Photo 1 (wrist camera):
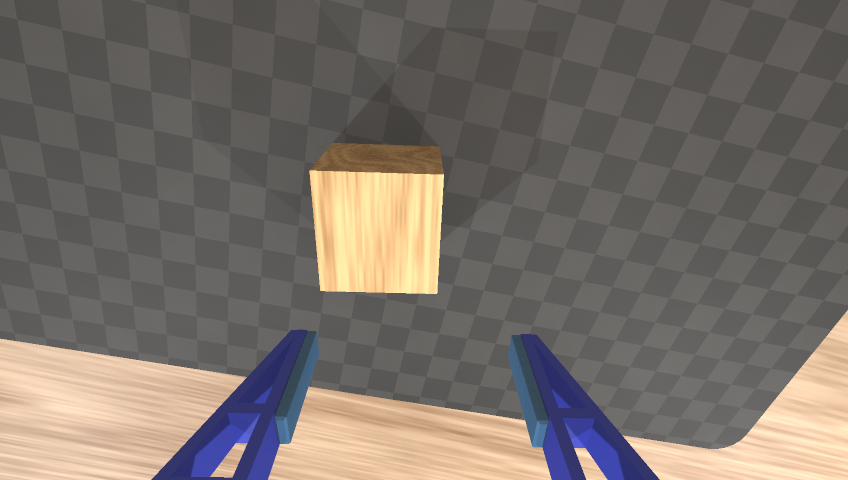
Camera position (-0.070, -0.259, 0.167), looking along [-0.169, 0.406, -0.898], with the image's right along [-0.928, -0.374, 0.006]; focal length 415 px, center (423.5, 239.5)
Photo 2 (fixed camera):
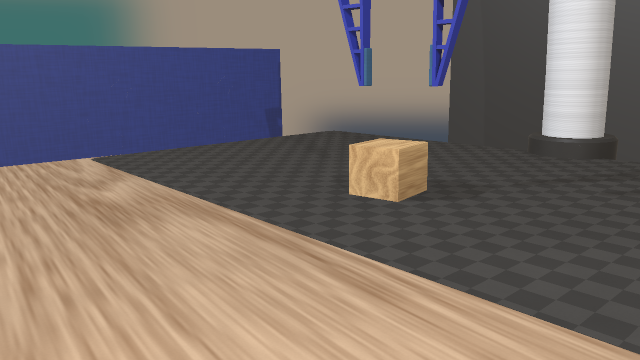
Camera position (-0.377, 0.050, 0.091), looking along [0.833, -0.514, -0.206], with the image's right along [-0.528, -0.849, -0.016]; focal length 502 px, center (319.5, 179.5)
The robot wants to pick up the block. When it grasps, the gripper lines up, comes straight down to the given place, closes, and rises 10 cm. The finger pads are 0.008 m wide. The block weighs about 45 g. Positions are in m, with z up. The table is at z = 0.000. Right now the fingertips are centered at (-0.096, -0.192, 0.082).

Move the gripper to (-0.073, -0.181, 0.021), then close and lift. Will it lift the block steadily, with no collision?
No

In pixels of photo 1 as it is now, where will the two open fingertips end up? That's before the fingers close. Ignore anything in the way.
(290, 242) and (417, 245)

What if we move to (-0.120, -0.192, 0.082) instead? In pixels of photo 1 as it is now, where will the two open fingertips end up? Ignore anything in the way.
(404, 368) and (588, 371)

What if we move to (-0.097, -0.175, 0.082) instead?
(307, 388) and (486, 391)
